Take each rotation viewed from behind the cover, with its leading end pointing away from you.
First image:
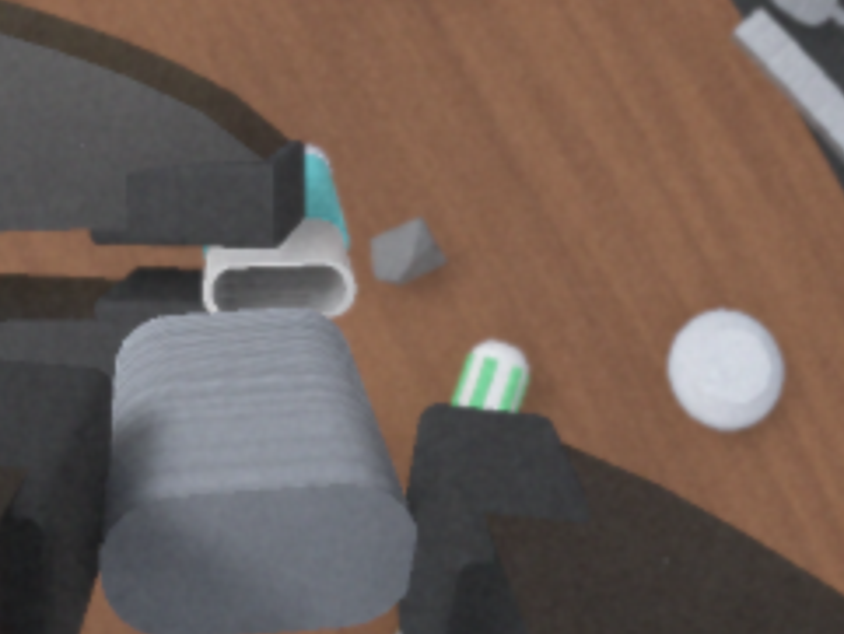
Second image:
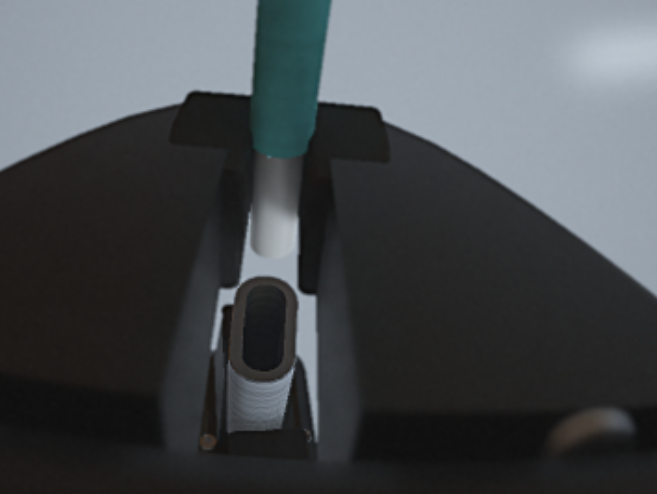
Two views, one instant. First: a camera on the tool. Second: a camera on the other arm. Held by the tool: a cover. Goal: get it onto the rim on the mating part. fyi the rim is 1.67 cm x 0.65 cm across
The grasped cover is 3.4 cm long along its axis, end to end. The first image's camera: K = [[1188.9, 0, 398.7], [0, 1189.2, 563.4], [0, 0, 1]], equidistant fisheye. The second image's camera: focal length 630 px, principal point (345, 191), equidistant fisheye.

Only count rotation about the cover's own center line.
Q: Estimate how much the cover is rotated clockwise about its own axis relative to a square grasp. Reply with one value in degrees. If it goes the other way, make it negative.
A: -8

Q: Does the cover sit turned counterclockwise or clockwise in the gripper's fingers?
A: counterclockwise
